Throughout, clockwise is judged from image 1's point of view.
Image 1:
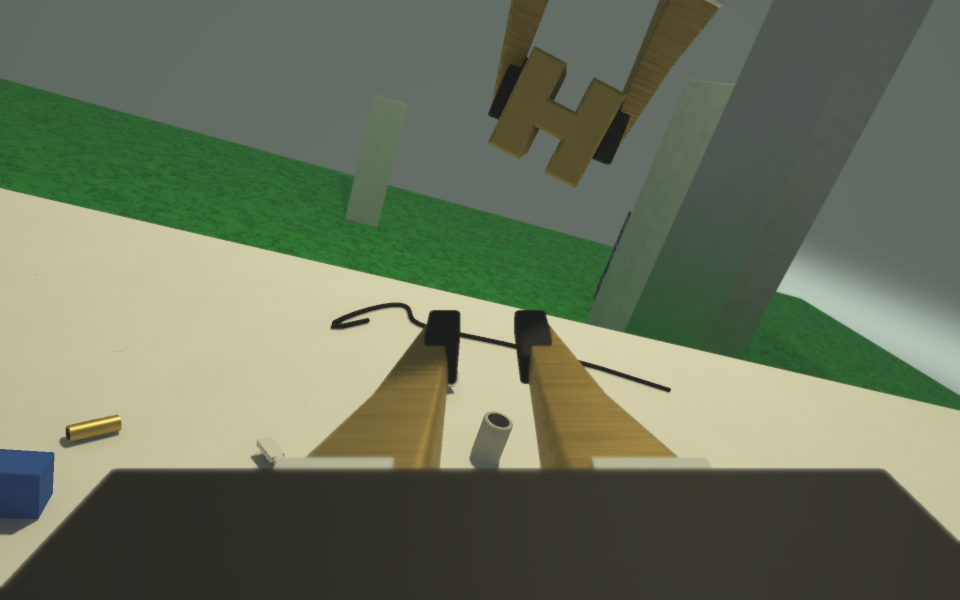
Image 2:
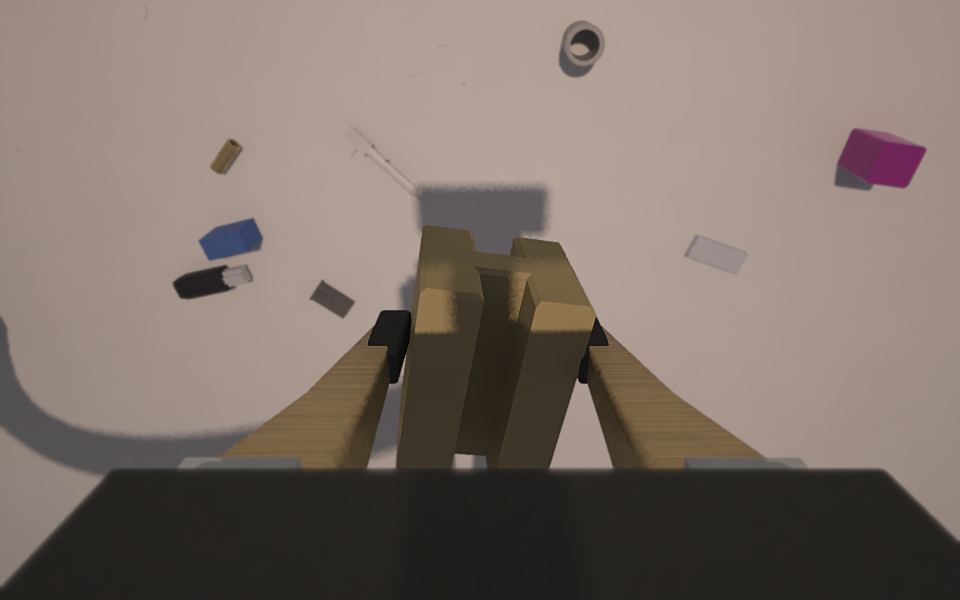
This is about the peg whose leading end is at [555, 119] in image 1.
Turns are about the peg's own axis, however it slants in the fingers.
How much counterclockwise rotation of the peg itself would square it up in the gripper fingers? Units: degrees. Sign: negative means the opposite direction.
4
